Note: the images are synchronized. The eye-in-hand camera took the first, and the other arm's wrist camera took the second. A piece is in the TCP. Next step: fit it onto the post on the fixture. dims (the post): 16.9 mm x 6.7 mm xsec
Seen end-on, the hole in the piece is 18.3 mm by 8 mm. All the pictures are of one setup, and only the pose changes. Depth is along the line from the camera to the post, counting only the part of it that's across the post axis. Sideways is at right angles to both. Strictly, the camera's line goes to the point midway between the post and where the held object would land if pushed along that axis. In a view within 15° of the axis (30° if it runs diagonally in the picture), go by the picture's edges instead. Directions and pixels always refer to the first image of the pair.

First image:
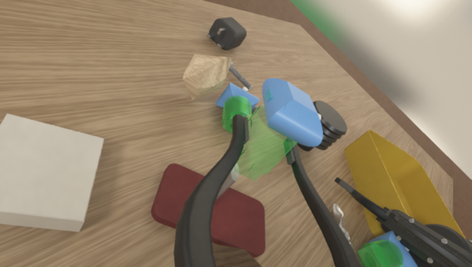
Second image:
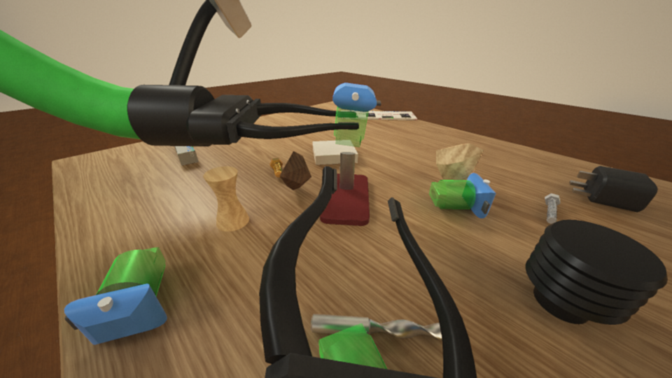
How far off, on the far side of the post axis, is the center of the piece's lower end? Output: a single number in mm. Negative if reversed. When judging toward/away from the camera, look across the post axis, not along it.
-0.5
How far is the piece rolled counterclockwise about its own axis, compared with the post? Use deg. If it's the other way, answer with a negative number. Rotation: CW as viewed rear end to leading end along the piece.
1

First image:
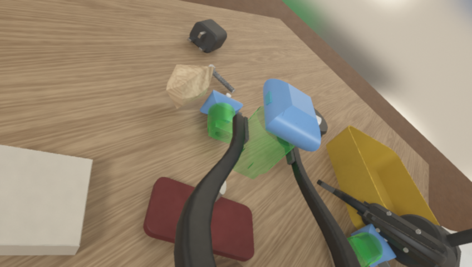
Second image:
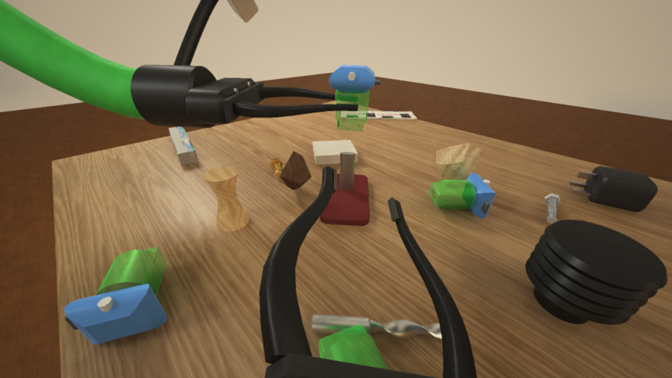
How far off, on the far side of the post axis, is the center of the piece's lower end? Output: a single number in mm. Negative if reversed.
1.9
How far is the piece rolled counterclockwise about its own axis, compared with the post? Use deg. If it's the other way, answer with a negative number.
-3

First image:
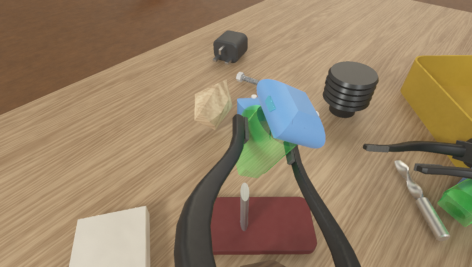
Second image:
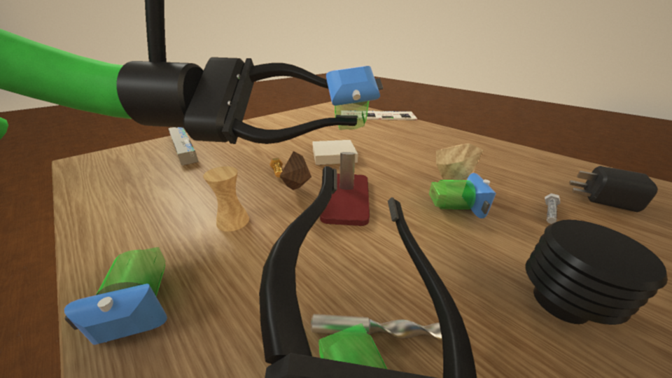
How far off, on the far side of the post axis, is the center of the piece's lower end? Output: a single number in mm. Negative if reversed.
1.6
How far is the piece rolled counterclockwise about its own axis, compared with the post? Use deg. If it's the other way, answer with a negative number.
14
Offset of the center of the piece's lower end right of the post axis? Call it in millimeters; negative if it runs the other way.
-1.2
